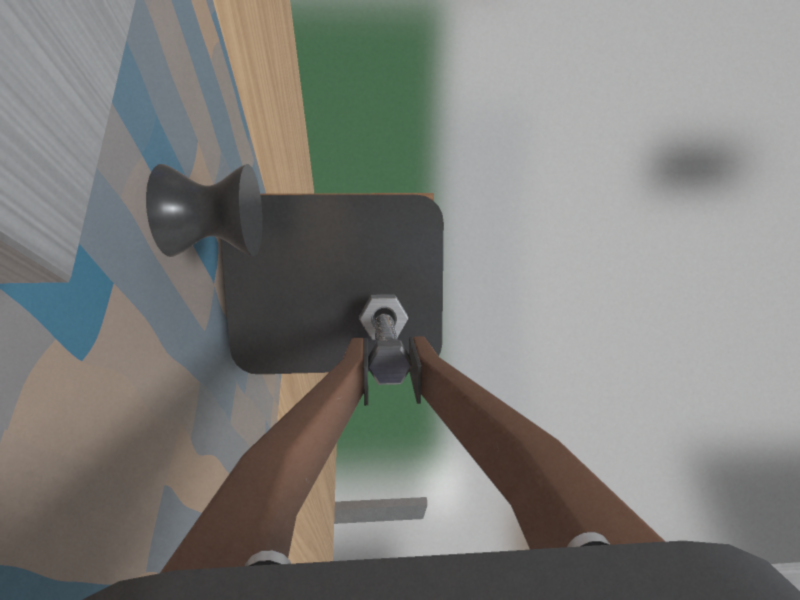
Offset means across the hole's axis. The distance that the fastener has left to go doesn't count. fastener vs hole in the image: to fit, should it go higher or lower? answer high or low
high
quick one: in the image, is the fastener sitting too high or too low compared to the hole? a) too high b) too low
b
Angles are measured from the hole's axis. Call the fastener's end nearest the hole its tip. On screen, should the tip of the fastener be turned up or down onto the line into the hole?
down
